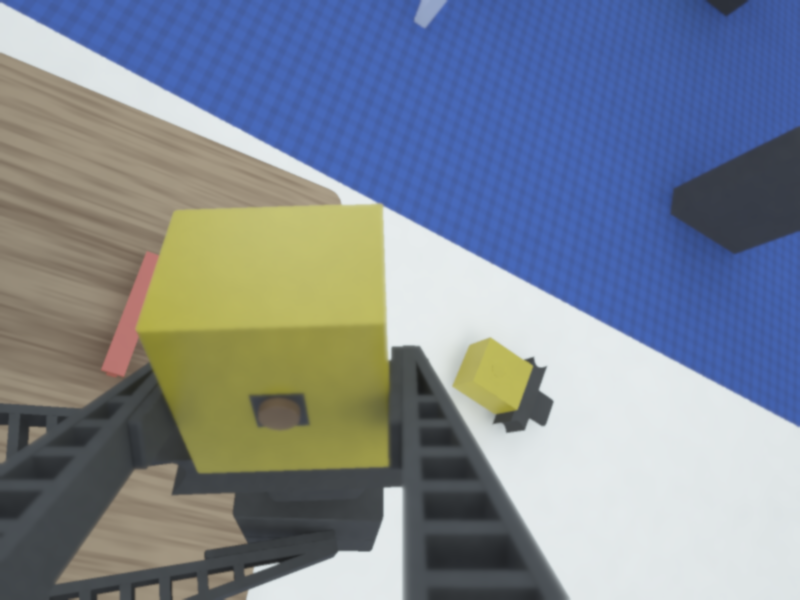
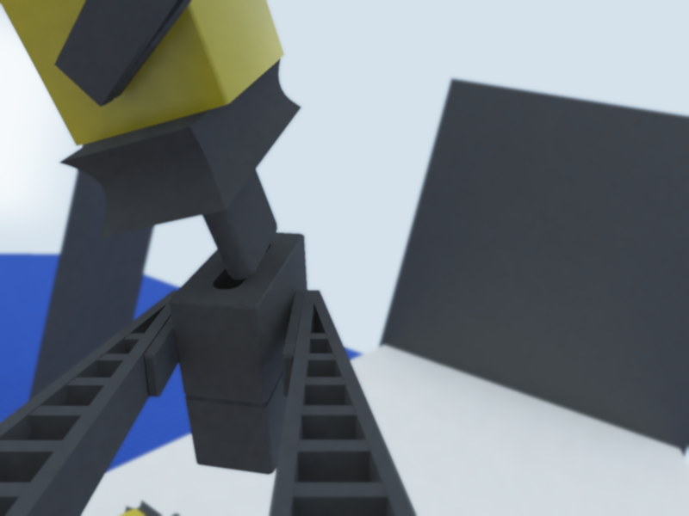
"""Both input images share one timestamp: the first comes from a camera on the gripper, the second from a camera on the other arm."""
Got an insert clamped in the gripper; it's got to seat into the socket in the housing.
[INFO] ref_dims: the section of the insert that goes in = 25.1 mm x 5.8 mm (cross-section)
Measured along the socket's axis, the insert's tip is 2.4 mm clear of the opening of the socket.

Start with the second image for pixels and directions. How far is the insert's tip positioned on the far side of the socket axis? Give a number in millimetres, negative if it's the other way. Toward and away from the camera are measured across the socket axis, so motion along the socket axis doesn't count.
0.5
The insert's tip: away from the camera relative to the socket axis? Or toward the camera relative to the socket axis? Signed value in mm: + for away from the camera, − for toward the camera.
0.5
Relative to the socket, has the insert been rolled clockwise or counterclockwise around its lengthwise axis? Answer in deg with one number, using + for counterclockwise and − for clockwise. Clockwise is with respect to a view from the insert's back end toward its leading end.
2
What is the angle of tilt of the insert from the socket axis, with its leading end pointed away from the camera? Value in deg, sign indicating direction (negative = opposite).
0
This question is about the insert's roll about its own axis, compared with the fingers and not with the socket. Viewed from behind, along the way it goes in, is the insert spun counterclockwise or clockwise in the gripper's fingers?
counterclockwise
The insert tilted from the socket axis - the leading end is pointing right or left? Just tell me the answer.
right
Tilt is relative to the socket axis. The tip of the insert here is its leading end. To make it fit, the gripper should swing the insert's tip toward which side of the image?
Left
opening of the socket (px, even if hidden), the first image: x=310, y=482
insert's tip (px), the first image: x=316, y=490
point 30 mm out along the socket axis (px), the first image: x=308, y=446
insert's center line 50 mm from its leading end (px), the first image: x=291, y=368
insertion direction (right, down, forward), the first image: [-0.09, 0.51, 0.86]
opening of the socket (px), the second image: x=243, y=263
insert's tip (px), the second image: x=256, y=251
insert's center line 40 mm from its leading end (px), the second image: x=184, y=78
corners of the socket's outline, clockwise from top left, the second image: x=249, y=240, x=273, y=241, x=237, y=290, x=208, y=288
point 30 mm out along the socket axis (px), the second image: x=229, y=131
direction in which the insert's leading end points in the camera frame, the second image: [0.29, 0.85, 0.45]
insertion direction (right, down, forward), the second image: [0.03, 0.91, 0.42]
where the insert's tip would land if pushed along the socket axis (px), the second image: x=257, y=260
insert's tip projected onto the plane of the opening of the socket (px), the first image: x=316, y=492
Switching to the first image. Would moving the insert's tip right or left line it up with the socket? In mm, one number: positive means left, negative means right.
1.6
